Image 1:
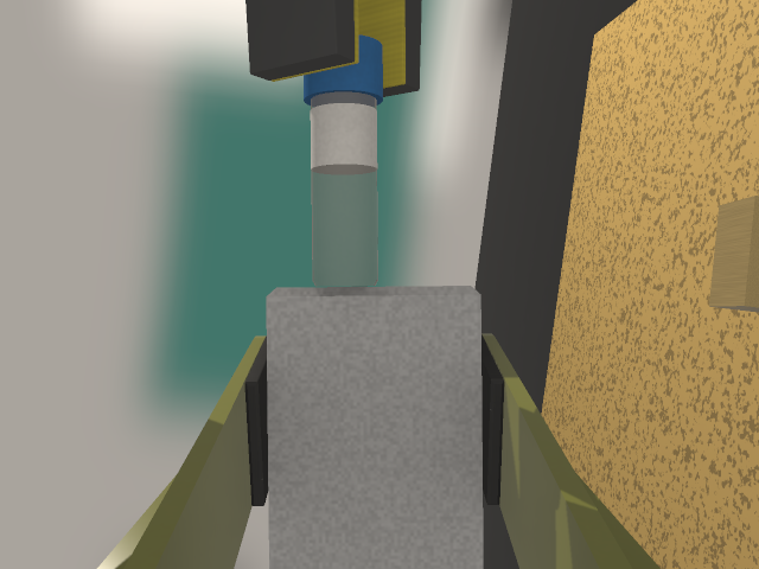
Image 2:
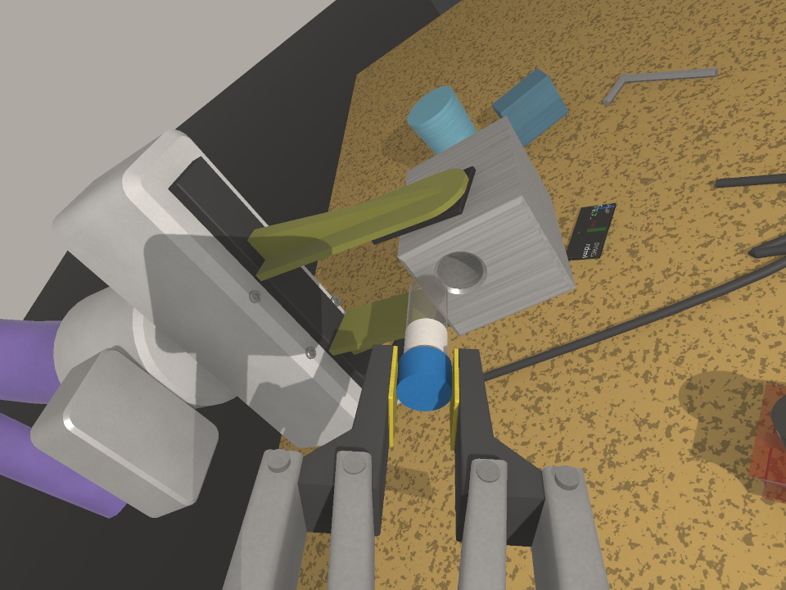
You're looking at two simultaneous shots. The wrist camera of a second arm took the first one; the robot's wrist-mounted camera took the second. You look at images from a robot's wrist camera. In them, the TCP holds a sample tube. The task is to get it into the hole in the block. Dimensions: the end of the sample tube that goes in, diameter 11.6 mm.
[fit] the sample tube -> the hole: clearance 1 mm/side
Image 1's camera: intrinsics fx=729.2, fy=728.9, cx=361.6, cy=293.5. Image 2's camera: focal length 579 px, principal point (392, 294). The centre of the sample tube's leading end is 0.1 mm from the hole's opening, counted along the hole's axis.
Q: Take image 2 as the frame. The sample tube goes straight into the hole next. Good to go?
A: No. Move the sample tube 10 mm to the right and 6 mm nearer to the camera. Then slide it straight in.
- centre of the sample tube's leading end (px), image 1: (345, 286)
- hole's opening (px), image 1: (347, 287)
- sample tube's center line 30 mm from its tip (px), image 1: (343, 115)
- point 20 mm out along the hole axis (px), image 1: (346, 182)
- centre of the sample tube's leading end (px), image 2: (428, 288)
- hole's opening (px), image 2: (460, 273)
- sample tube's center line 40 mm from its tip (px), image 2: (424, 387)
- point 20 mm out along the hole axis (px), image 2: (461, 317)
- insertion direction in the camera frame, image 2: [0.07, -0.63, 0.77]
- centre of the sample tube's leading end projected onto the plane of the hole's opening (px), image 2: (428, 288)
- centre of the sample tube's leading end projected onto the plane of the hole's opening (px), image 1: (345, 286)
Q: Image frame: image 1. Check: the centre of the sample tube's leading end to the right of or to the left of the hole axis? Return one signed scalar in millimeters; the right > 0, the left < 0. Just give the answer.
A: 0
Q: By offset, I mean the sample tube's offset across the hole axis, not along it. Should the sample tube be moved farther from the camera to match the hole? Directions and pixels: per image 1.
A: Yes
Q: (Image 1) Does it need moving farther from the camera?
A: Yes.
